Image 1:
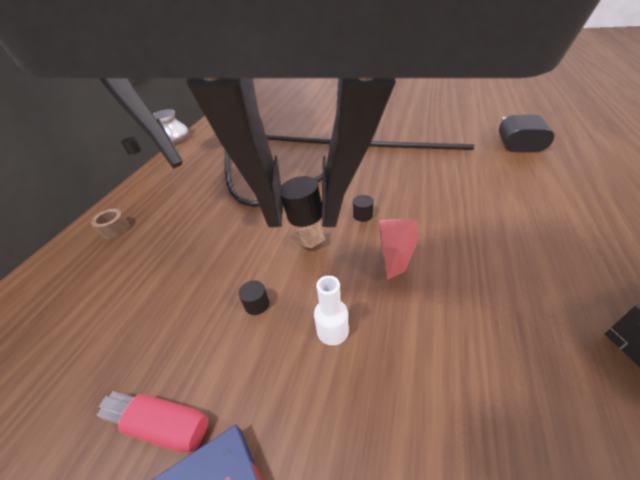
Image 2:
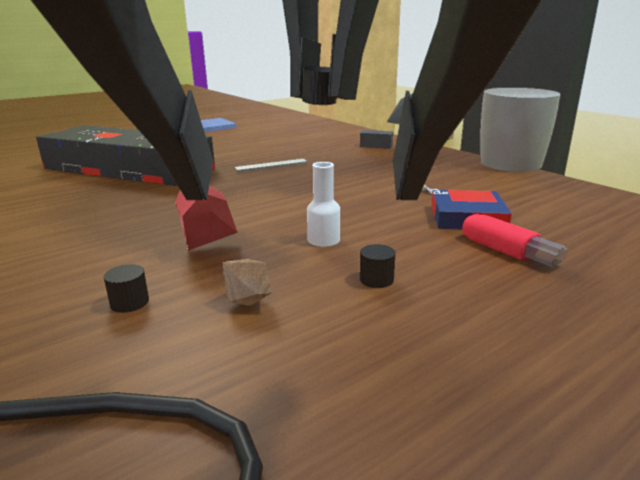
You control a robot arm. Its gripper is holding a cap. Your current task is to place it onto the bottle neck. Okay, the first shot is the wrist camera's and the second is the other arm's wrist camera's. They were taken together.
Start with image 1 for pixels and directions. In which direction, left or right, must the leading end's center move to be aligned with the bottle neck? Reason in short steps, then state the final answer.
Leading end at (305, 215), bottle neck at (328, 284)
Gap along the axis ≈ 34.5 mm
Pushed straight on, it lands at (313, 267)
Its miss has a component of 12.7 px left
Scale that way ≈ 2.0 px/mm
Offset = 12.7 / 2.0 = 6.4 mm
Final answer: right
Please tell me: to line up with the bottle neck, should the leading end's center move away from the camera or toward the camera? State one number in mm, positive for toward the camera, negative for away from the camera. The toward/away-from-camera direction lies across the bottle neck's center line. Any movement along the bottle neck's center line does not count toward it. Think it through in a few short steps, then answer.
Image 1: leading end at (305, 215), bottle neck at (328, 284)
Image 2: leading end at (319, 101), bottle neck at (323, 164)
Let g be the gap along the axis, d the offset away from image 1's camera, and s the offset to the right in image 1
s ≈ -6.3 mm
In image 1 it looks 31.0 mm out along the axis: 0.62 g + 0.78 d + 0.03 s = 31.0
In image 2 it looks 29.4 mm out along the axis: 0.96 g - 0.23 d + 0.15 s = 29.4
Solving: g = 34.6 mm, d = 12.5 mm
Final answer: 12.5
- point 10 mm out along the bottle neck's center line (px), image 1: (326, 271)
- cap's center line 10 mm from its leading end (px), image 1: (300, 196)
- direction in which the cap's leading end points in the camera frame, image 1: [0.18, 0.71, 0.69]
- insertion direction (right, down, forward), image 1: [0.09, 0.71, 0.70]
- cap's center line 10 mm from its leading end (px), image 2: (320, 79)
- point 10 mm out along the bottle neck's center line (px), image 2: (322, 145)
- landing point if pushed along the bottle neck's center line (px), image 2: (320, 172)
